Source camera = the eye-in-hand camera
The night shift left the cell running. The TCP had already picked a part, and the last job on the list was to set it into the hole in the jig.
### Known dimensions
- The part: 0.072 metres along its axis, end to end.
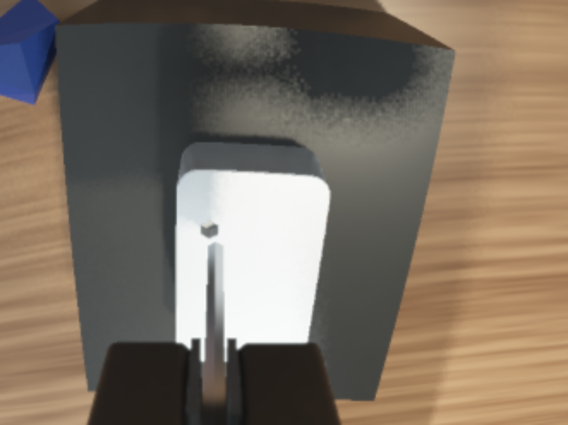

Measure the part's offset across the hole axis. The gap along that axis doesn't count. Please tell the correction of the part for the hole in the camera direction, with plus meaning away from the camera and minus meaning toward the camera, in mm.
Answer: +0.9 mm
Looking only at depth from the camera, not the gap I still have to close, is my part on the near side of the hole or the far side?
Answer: It's on the near side.
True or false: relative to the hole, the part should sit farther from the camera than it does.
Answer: True
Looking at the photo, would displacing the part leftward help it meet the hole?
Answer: Yes
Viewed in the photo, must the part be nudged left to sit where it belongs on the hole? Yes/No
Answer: Yes
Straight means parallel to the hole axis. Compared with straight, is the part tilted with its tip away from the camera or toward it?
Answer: It's tilted with its tip away from the camera.
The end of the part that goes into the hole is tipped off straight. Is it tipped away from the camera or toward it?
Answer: away
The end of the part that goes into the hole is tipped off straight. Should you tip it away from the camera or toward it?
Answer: toward
